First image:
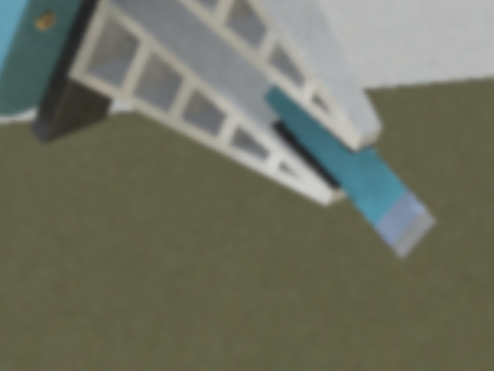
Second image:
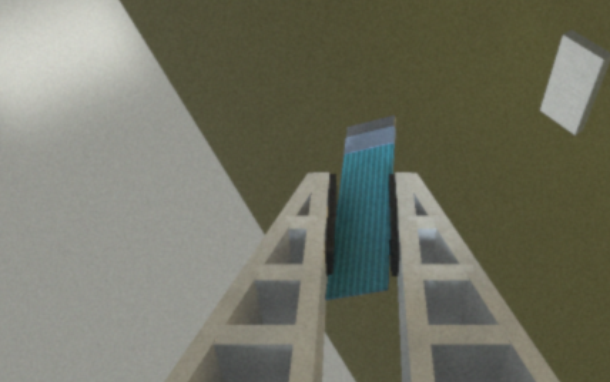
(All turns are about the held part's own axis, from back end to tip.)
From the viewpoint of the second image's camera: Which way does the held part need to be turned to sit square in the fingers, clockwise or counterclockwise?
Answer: Clockwise

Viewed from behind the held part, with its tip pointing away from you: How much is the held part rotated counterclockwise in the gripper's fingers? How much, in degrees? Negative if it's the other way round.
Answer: 20
